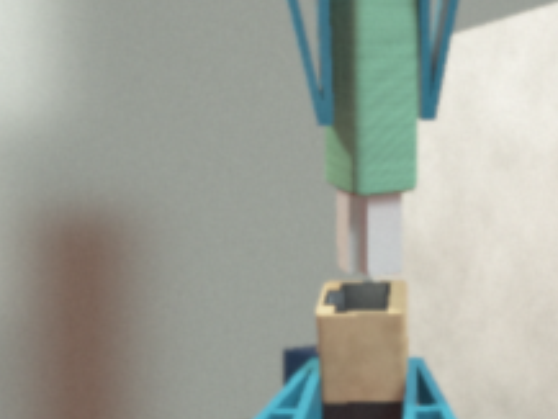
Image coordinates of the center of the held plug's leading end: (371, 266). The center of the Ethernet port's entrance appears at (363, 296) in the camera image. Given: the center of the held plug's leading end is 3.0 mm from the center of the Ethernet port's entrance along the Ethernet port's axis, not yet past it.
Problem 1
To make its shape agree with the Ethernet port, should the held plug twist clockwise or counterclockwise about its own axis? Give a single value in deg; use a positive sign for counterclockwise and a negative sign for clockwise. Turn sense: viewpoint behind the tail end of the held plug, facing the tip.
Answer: -29
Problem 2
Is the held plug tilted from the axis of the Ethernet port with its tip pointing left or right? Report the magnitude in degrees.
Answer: left, 2 degrees
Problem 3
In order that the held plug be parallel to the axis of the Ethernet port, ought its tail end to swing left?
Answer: yes
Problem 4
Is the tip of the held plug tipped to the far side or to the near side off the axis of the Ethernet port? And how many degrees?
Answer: near side, 2 degrees
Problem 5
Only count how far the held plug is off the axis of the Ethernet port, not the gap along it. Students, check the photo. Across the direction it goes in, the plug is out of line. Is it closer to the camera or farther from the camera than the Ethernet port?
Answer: Farther
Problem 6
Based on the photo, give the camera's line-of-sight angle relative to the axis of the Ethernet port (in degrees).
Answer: 68 degrees
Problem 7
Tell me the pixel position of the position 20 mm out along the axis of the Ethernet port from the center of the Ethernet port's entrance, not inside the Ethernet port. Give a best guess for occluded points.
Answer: (359, 186)
